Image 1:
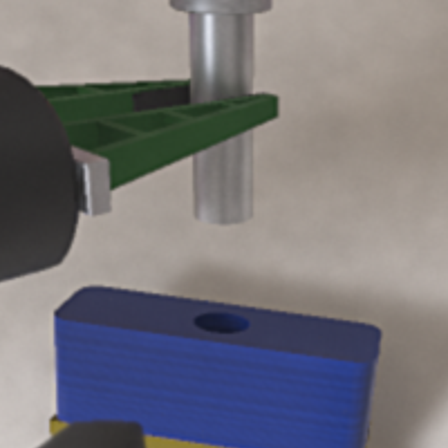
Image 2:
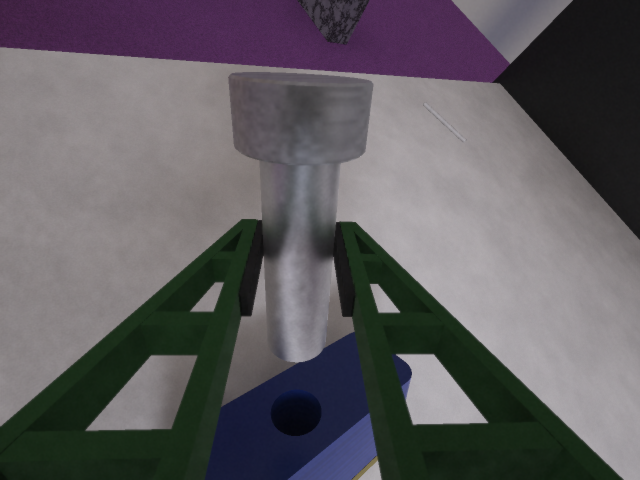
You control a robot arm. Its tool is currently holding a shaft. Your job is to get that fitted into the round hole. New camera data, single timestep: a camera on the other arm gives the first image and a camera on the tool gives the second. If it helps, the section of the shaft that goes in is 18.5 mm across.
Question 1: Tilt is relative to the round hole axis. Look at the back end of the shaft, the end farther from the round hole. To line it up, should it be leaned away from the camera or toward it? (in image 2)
Away

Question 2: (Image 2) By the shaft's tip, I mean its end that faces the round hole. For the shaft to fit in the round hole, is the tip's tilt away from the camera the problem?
Yes

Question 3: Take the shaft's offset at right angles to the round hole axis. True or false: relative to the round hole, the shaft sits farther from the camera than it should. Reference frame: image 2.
False

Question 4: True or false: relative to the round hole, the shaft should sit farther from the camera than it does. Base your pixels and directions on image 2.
True
